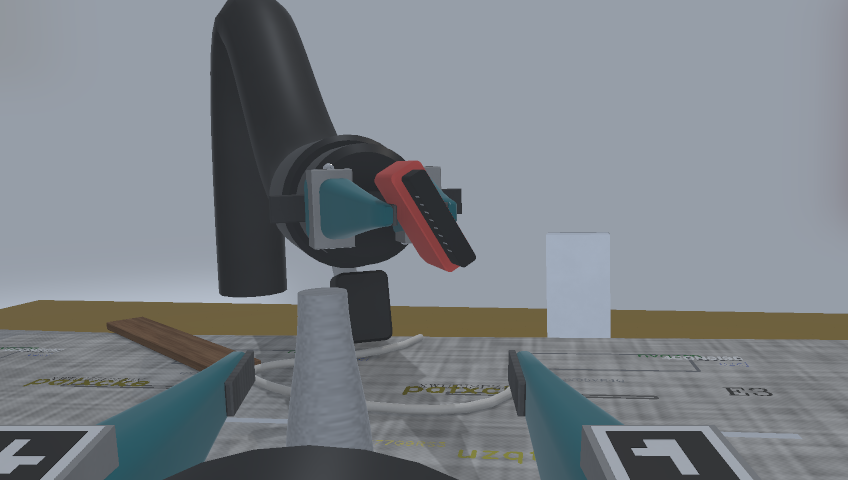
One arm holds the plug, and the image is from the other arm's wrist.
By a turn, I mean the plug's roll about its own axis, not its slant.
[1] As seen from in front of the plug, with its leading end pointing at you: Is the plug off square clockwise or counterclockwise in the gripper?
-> Counterclockwise
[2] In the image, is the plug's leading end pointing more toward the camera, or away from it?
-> Toward
